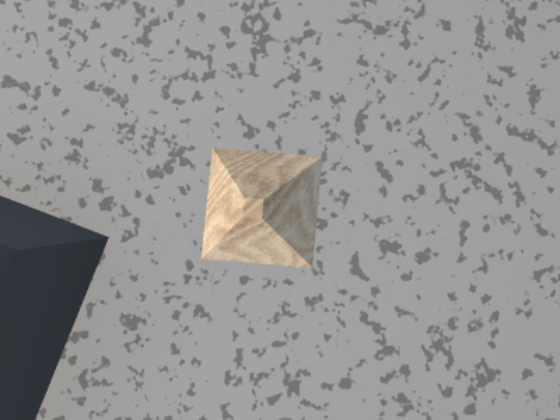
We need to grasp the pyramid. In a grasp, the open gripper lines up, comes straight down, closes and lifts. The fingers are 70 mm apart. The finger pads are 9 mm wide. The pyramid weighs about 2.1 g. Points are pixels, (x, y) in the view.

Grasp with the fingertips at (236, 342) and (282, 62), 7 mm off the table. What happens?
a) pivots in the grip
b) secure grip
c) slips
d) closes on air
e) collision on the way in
c
